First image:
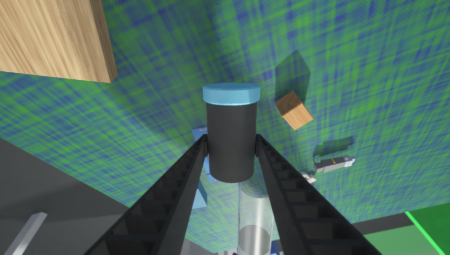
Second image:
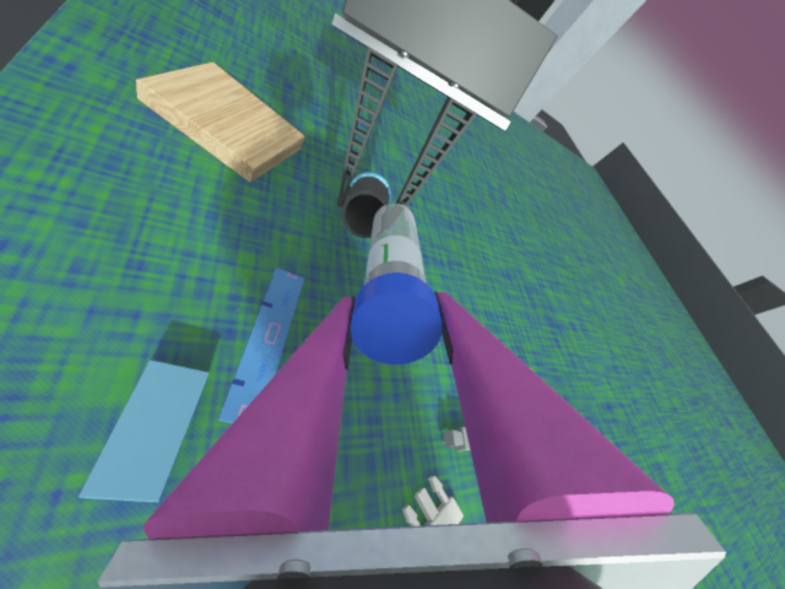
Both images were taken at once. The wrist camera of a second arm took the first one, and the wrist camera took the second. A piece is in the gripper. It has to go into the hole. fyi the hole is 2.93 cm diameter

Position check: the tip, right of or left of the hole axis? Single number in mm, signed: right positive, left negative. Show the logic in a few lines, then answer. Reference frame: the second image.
Tip at (394, 223), hole at (365, 215)
Gap along the axis ≈ 7.9 mm
Pushed straight in, it lands at (394, 220)
Its miss has a component of 28.5 px right
Scale that way ≈ 1.43 px/mm
Offset = 28.5 / 1.43 = 19.9 mm
Answer: 19.9
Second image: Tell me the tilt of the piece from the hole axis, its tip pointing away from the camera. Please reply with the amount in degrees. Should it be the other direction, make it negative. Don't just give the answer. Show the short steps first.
If it were straight, the piece would be seen about 18° from end-on
It's seen about 19° from end-on
Its tail end leans 19 - 18 = 1° farther from the camera, so its tip points closer to the camera
Answer: -1
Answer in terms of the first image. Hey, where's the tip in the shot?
(257, 183)
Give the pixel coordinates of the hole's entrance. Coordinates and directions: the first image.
(231, 169)
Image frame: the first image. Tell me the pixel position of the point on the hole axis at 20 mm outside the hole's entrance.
(231, 191)
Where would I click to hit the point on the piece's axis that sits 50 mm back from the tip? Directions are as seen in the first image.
(254, 232)
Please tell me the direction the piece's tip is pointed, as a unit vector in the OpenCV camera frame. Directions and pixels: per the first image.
[-0.01, -0.94, -0.35]
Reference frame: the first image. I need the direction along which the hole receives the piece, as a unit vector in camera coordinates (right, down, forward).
[-0.01, -0.95, -0.32]
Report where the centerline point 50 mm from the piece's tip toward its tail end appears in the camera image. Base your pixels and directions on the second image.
(394, 254)
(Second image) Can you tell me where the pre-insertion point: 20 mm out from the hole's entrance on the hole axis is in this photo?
(363, 224)
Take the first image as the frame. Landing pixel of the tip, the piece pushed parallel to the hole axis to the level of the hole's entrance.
(258, 174)
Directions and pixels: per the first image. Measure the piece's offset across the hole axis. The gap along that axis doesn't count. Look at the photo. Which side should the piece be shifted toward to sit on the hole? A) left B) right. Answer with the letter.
A
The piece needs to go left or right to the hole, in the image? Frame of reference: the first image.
Left
